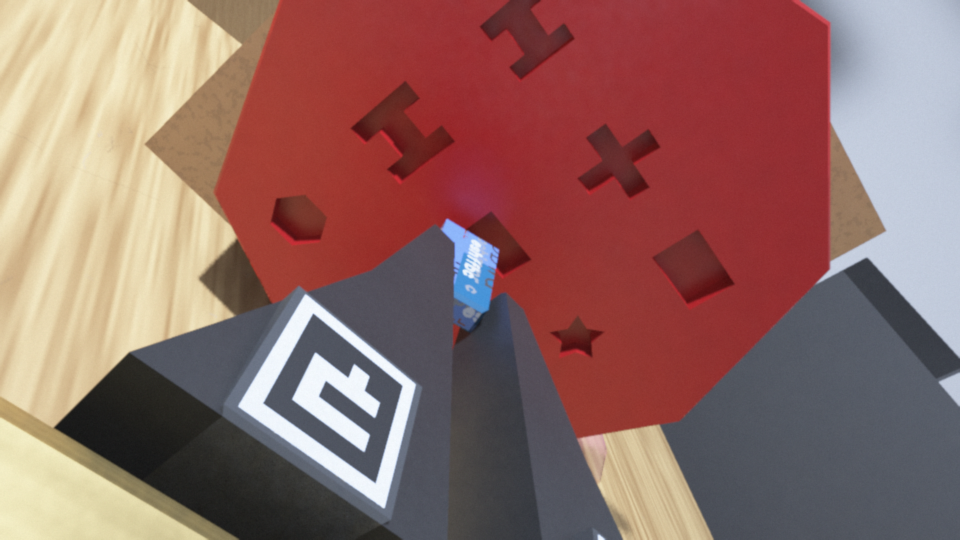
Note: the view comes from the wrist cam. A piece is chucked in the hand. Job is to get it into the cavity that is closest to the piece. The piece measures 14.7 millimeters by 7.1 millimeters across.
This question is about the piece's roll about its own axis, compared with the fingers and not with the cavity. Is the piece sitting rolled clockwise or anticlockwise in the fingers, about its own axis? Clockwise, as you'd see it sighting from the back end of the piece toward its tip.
Anticlockwise
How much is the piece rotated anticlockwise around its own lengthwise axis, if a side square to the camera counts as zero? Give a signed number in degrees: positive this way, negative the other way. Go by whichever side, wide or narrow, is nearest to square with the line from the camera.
-16
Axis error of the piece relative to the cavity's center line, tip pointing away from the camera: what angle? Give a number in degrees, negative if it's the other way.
-1
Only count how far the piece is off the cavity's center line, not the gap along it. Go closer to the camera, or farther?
Farther.
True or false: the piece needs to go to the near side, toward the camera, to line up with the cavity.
False
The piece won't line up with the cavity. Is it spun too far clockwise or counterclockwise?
It's spun 20° too far counterclockwise.
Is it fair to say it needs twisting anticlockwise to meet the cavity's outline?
No
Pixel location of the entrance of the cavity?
(497, 245)
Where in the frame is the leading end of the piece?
(466, 243)
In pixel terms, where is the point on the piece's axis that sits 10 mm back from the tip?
(460, 263)
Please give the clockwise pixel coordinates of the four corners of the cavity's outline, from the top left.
(461, 231), (491, 211), (531, 259), (502, 278)
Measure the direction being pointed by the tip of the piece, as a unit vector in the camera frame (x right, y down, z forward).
[0.11, -0.49, 0.87]
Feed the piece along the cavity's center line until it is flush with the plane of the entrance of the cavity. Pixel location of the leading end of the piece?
(467, 233)
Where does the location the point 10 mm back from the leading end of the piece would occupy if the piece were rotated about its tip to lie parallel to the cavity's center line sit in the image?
(463, 262)
